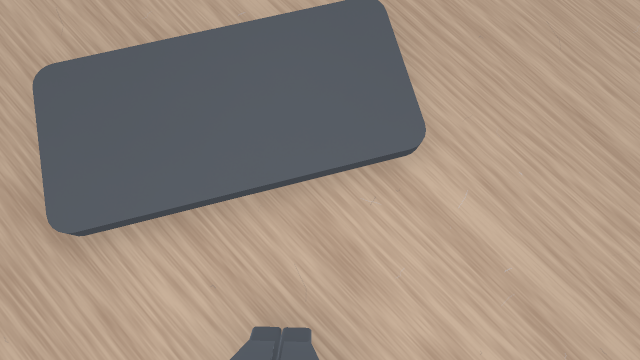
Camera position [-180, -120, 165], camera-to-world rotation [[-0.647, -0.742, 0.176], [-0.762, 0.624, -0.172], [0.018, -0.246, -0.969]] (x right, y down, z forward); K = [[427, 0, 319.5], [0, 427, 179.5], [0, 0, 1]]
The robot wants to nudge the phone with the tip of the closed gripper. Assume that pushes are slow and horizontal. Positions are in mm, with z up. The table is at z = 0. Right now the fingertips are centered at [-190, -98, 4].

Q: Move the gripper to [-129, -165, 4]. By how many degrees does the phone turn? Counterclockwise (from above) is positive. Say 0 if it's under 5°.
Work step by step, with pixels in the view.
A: The push goes from [281, 353] to [315, 114].
In the view, it goes mostly up.
The center of mass is at [230, 110].
The push's line passes right of the center of mass.
Pushing up, right of the center of mass, turns it counterclockwise.
Answer: 25
